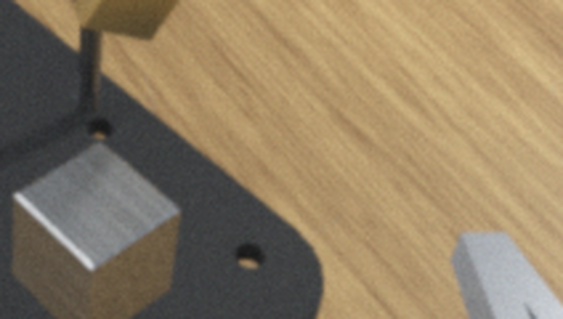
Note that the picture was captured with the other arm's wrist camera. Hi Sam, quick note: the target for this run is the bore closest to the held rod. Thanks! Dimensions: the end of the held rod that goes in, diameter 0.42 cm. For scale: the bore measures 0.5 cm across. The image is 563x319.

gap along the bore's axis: 1.5 mm
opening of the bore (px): (100, 127)
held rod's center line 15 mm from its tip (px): (90, 51)
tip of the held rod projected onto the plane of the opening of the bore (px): (86, 115)
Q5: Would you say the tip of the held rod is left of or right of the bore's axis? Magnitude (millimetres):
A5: left, 2.7 mm
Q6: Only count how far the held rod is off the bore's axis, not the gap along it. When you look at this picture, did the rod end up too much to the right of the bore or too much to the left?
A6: left
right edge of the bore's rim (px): (113, 128)
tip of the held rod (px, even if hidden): (86, 109)
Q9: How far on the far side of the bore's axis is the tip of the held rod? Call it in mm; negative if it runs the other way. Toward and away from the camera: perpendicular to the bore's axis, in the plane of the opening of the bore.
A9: +2.9
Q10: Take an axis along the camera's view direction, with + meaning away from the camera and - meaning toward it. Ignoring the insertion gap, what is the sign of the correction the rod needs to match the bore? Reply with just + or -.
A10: -
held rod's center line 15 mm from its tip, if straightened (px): (90, 51)
